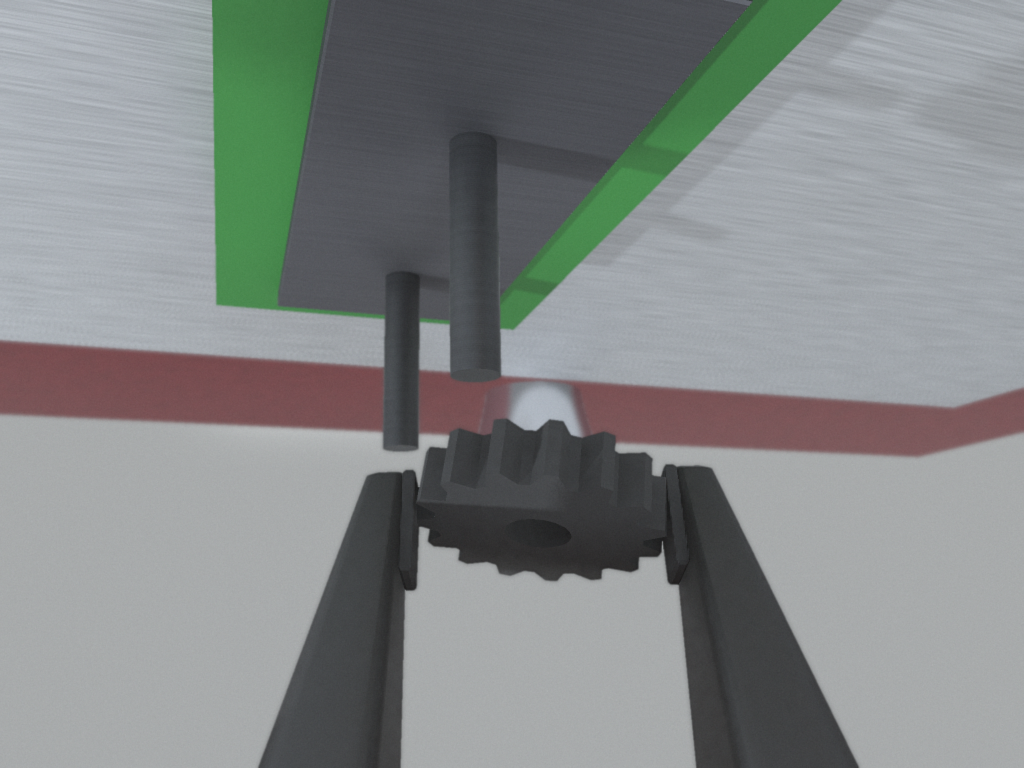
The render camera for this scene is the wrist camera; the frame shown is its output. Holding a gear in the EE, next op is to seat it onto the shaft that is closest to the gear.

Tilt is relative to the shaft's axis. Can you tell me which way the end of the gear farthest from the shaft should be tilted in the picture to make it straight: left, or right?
Right
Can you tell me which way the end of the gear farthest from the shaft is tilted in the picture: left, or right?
Left
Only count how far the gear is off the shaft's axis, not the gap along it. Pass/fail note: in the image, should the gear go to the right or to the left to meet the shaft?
To the left
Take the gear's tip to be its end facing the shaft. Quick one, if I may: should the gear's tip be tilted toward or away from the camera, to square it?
Toward
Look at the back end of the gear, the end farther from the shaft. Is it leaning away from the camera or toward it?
Toward it
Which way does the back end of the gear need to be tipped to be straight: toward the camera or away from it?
The back end needs to be tipped away from the camera.
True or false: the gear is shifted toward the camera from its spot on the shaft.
True
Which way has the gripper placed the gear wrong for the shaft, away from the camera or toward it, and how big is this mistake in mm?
Toward the camera, 5 mm.
